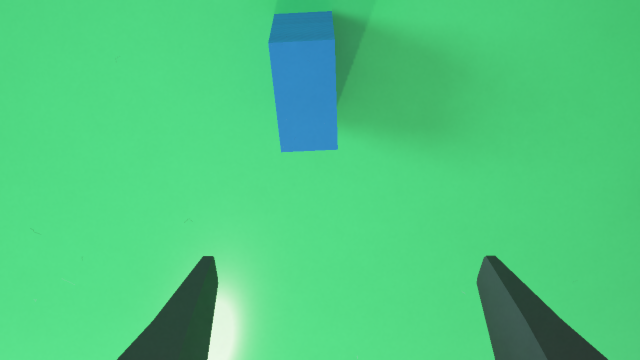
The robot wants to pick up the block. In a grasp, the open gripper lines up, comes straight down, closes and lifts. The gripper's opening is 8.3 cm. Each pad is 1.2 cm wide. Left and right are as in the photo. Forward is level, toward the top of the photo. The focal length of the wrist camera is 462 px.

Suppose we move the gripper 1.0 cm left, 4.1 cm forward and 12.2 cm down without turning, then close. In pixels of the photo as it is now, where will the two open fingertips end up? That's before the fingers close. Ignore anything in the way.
(227, 11) and (403, 13)

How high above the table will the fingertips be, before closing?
0.9 cm

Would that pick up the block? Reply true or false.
true

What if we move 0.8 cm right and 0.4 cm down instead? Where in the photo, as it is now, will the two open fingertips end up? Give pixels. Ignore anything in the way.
(242, 257) and (499, 257)

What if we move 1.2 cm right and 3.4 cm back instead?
(261, 333) and (492, 332)

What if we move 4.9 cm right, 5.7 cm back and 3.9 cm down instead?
(354, 287) and (535, 287)

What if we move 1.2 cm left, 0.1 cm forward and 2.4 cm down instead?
(192, 214) and (427, 215)

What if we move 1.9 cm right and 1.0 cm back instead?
(278, 287) and (531, 287)

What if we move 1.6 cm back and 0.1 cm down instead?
(223, 298) and (469, 298)

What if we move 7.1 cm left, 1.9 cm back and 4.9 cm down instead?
(73, 211) and (270, 211)

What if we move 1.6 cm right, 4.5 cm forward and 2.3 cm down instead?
(262, 104) and (542, 106)
